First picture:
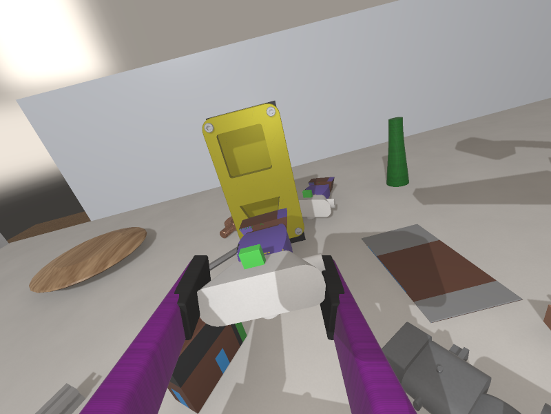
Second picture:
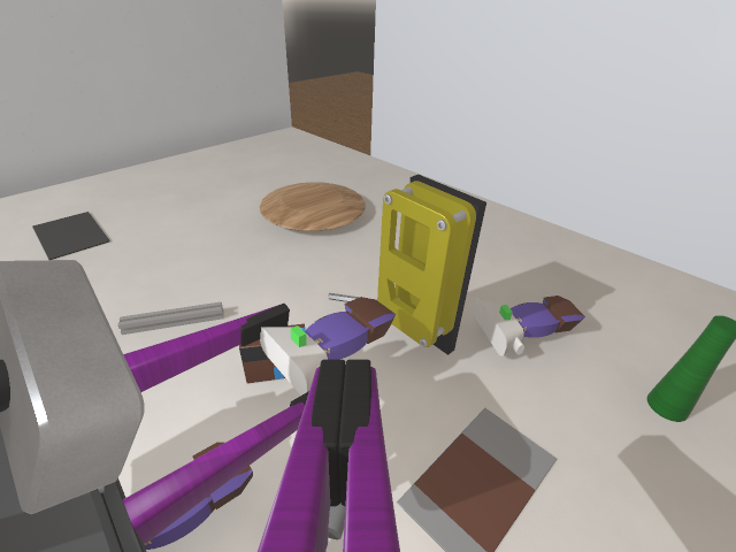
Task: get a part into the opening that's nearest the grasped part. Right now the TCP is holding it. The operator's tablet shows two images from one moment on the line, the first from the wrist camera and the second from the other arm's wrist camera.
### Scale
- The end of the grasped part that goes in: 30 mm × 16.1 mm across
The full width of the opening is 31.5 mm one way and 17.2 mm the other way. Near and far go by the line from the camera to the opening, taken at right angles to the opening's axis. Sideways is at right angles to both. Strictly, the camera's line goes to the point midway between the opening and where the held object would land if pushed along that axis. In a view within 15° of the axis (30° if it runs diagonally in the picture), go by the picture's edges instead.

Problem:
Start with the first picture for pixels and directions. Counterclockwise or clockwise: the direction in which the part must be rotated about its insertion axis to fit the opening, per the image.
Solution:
clockwise
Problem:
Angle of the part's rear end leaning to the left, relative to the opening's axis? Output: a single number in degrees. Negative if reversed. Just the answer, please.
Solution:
+5
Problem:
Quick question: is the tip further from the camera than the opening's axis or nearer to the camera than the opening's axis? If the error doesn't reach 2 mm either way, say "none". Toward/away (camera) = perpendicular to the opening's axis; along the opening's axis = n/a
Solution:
Nearer
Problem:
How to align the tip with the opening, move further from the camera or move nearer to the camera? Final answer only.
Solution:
Further
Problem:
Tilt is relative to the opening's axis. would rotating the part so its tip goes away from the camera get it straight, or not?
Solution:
no
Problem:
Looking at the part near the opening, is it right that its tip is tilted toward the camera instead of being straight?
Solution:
No
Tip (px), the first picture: [268, 219]
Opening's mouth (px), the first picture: [262, 211]
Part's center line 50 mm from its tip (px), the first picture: [263, 260]
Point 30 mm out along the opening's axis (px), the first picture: [262, 230]
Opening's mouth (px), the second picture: [402, 298]
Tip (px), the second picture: [385, 313]
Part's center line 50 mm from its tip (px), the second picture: [320, 343]
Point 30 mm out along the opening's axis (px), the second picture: [370, 317]
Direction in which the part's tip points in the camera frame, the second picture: [0.78, -0.30, 0.56]
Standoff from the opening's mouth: 22 mm
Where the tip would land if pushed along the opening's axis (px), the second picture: [407, 299]
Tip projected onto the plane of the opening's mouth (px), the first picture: [267, 207]
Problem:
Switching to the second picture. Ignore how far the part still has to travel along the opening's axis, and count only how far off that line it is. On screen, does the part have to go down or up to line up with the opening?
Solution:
Up
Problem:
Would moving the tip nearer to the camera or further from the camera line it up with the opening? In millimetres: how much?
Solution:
Further, 5 mm
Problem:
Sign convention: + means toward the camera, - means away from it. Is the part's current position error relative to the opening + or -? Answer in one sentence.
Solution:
The error is +.
